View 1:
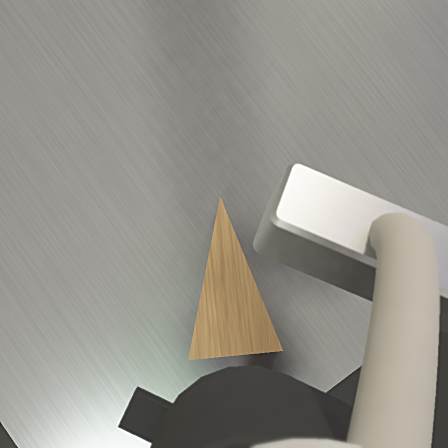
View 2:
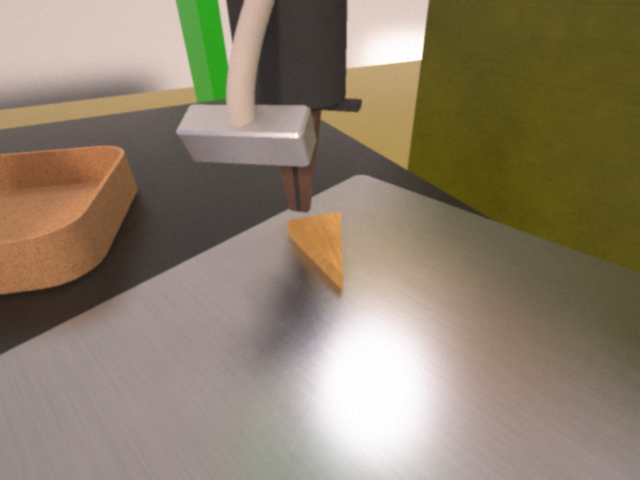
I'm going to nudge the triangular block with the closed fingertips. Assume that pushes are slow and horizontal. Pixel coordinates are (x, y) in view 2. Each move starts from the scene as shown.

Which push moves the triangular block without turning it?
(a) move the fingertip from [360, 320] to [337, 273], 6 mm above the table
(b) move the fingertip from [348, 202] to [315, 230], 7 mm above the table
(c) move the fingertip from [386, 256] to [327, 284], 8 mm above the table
(a)

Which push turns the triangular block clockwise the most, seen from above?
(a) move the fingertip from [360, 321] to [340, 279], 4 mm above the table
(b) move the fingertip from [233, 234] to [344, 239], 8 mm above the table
(b)

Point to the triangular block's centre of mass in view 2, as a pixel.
[322, 240]

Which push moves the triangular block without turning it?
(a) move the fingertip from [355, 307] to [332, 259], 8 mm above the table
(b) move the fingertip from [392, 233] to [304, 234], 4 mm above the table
(a)

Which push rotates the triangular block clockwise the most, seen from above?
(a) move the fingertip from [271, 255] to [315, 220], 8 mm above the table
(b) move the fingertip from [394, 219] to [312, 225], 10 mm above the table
(a)
